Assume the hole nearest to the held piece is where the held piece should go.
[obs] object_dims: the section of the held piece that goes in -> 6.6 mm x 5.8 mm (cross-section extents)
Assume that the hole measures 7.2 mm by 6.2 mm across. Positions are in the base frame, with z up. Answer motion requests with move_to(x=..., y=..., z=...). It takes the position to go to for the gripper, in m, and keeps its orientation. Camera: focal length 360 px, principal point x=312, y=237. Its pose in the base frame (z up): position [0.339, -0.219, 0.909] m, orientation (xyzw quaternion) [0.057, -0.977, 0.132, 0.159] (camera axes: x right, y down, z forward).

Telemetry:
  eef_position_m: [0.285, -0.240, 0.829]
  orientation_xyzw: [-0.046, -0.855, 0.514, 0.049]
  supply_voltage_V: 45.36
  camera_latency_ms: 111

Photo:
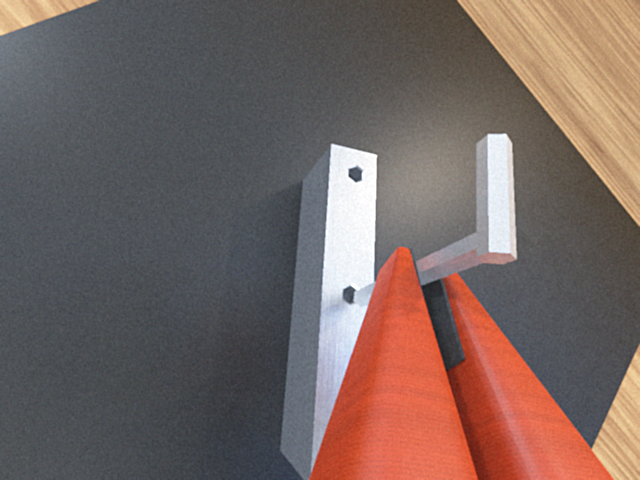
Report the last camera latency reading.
111 ms
